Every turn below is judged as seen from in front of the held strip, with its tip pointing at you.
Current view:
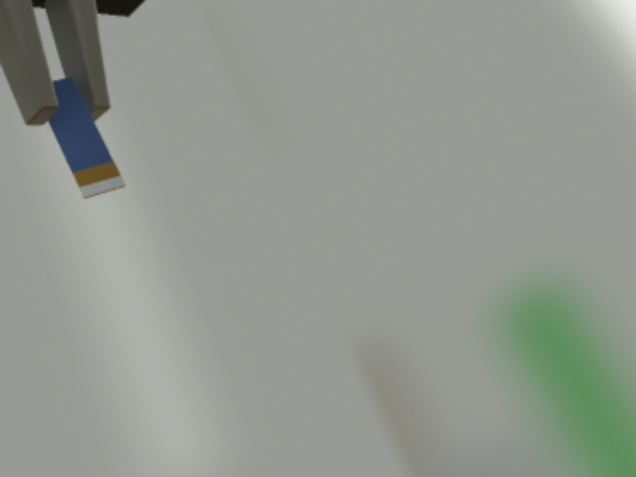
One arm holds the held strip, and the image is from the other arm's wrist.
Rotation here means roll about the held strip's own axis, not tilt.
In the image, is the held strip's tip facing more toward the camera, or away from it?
toward

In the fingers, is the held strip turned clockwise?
no
